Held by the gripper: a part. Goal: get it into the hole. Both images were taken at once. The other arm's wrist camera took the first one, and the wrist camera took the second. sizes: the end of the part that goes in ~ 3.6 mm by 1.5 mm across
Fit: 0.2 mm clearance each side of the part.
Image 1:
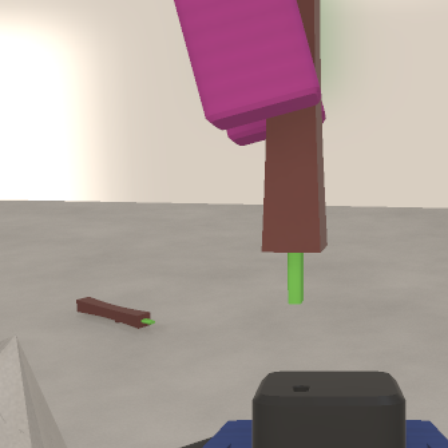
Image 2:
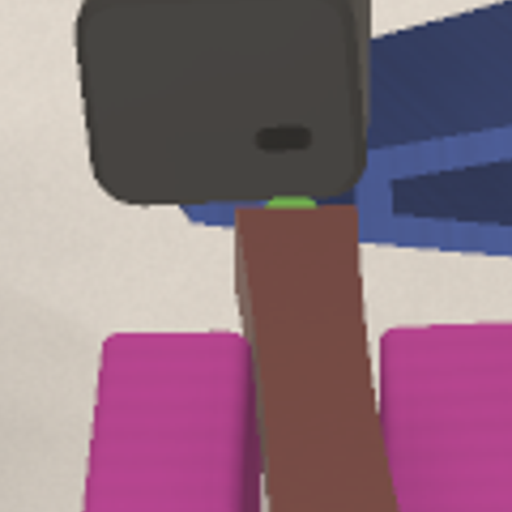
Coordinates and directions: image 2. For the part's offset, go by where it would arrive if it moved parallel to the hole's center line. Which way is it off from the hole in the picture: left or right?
Right

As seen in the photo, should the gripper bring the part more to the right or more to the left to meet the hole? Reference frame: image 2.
It should bring it more to the left.

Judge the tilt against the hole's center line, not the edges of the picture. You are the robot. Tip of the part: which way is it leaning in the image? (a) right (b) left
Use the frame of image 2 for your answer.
b
